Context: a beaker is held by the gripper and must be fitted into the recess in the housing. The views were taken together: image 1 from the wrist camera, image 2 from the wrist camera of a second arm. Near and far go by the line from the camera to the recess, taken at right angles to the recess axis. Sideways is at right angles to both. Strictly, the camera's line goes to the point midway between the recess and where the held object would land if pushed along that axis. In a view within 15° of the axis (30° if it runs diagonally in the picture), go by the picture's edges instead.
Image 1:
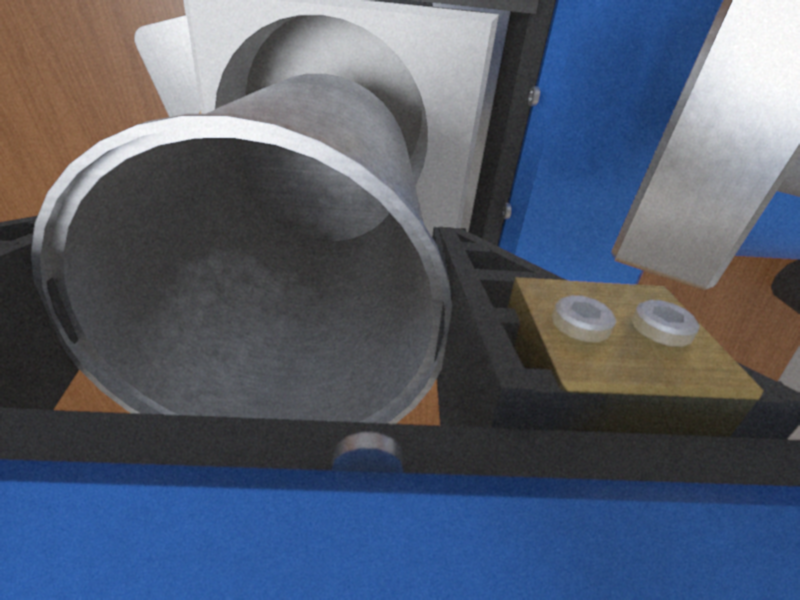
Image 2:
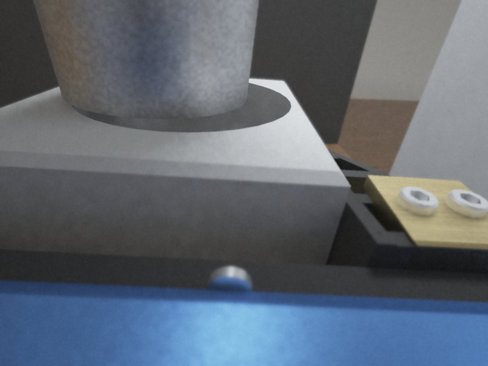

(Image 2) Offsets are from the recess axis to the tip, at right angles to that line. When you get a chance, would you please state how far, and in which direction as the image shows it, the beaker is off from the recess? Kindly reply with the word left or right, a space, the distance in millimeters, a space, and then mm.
left 7 mm

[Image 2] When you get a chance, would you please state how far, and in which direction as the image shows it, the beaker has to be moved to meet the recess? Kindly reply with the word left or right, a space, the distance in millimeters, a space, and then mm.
right 7 mm
